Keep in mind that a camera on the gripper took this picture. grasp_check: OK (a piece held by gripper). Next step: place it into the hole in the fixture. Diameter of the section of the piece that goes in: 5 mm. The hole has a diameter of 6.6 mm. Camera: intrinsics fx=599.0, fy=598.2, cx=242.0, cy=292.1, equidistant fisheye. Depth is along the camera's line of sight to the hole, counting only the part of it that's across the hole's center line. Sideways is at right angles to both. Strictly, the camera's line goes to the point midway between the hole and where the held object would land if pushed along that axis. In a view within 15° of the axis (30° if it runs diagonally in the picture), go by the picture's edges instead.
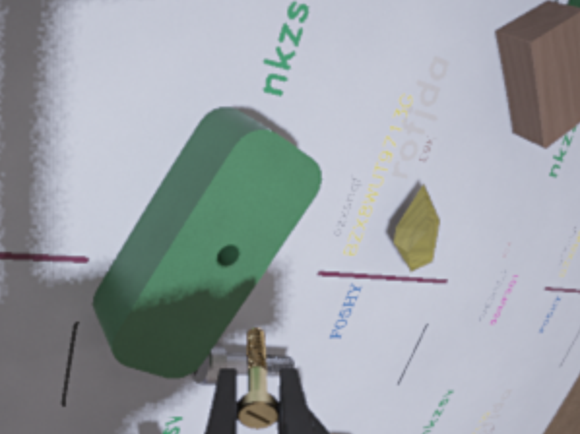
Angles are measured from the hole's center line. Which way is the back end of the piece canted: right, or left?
It's canted left.

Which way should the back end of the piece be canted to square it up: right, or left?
It should be canted right.

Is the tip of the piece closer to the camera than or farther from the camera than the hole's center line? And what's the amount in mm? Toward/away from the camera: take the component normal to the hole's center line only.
Farther, 13.4 mm

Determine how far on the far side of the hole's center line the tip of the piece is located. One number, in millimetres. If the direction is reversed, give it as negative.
13.4
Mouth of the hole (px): (228, 257)
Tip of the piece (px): (255, 334)
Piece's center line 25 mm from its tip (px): (257, 403)
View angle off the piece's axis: 39.2°
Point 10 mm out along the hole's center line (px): (244, 275)
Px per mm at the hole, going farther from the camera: 3.0
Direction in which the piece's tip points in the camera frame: [0.00, -0.58, 0.82]
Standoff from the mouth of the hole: 15.5 mm
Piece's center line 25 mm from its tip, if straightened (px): (302, 393)
